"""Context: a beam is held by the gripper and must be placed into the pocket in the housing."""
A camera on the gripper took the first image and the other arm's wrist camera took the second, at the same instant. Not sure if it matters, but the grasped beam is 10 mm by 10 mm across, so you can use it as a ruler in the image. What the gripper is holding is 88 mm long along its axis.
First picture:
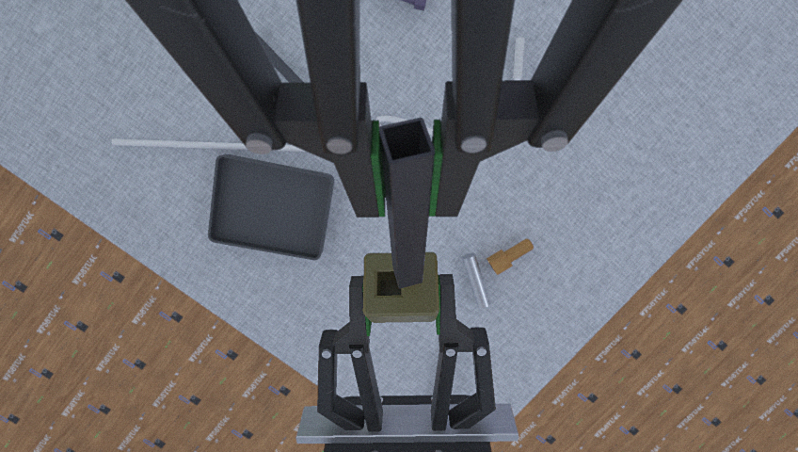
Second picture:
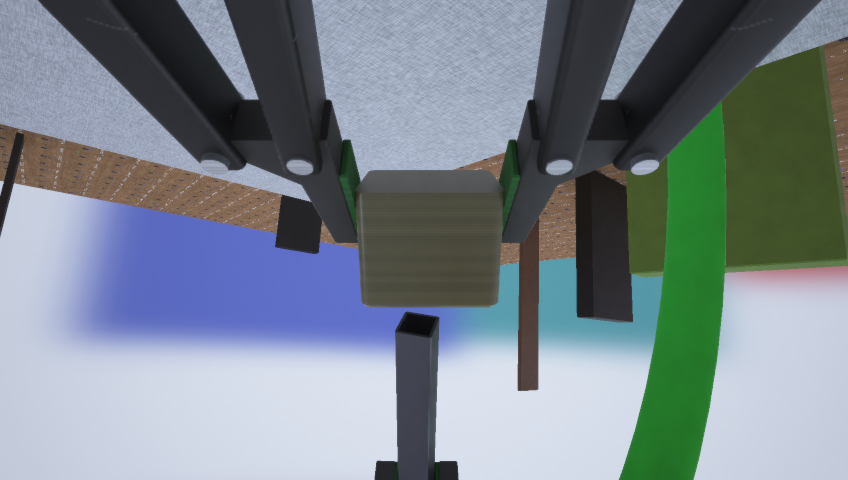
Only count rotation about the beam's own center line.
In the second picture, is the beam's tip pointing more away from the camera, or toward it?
toward
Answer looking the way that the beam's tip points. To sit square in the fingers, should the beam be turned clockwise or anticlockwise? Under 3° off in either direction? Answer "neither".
clockwise
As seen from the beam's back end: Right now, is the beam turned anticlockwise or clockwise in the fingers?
anticlockwise
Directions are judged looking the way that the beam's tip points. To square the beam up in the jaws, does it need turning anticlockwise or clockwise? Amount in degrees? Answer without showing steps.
clockwise, 15°
